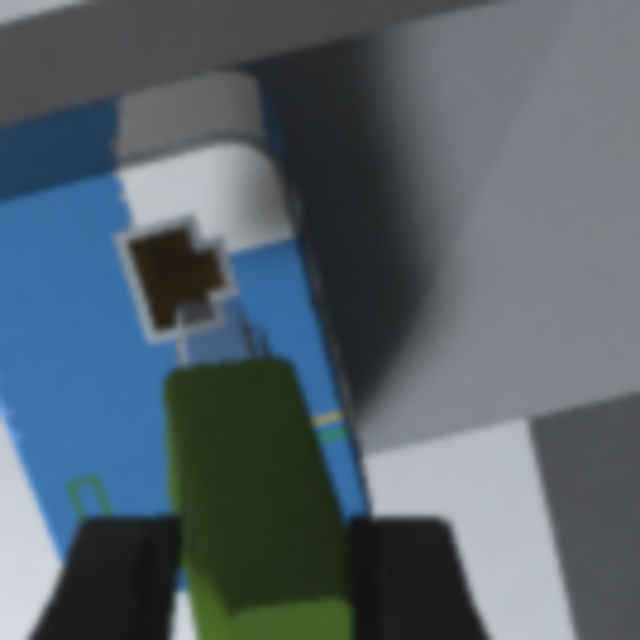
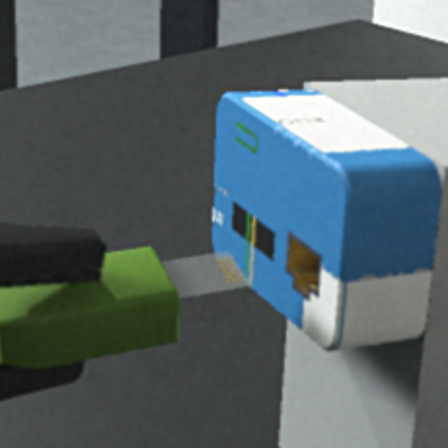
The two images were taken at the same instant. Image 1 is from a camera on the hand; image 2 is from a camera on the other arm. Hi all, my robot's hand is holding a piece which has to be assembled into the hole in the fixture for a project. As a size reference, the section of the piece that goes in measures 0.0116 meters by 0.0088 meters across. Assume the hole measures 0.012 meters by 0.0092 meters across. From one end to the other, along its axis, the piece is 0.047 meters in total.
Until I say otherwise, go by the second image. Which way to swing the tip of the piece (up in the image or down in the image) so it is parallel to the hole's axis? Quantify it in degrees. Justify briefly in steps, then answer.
Tip at [239, 281]
30 mm back along its center line: [87, 307]
If it were straight, that would be at [90, 299]
The difference has a component of 8.2 px down in the image
At about 5.43 px/mm, that's 8.2 / 5.43 = 1.5 mm
Its tail end leans asin(1.5 / 30) = 3° that way, so its tip points up in the image
=> down, 3 deg
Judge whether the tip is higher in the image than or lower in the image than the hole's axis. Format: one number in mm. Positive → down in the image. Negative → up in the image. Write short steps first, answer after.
Tip at [239, 281], hole at [303, 264]
Gap along the axis ≈ 12.5 mm
Pushed straight in, it lands at [296, 274]
Its miss has a component of 9.5 px down in the image
Scale that way ≈ 5.01 px/mm
Offset = 9.5 / 5.01 = 1.9 mm
=> 1.9
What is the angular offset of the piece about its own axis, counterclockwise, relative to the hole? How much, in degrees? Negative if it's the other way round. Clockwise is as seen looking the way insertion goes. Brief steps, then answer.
Across its tip, its midline runs from [238, 298] to [240, 263]
Matched to the hole, that would run from [240, 301] to [238, 260]
So it's rolled about 13° clockwise
=> -13
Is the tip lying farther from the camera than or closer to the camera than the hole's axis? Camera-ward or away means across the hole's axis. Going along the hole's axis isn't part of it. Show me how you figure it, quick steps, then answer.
The second image: tip at [239, 281], hole at [303, 264]
The first image: tip at [209, 348], hole at [171, 280]
Let g be the gap along the axis, d the offset away from the second image's camera, and s the offset downward in the second image
s ≈ 1.9 mm
In the second image it looks 12.8 mm out along the axis: 0.89 g + 0.46 d = 12.8
In the first image it looks 3.9 mm across the axis (right is positive): 0.65 d + 0.76 s = 3.9
Solving: g = 12.4 mm, d = 3.8 mm
=> farther
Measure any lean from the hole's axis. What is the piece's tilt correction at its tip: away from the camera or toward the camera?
The tip needs 7° away from the camera.
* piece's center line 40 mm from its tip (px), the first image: [274, 603]
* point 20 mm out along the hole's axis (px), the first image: [172, 371]
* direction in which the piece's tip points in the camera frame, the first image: [-0.18, -0.58, 0.79]
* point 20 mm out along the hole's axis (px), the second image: [210, 274]
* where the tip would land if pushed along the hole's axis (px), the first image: [206, 292]
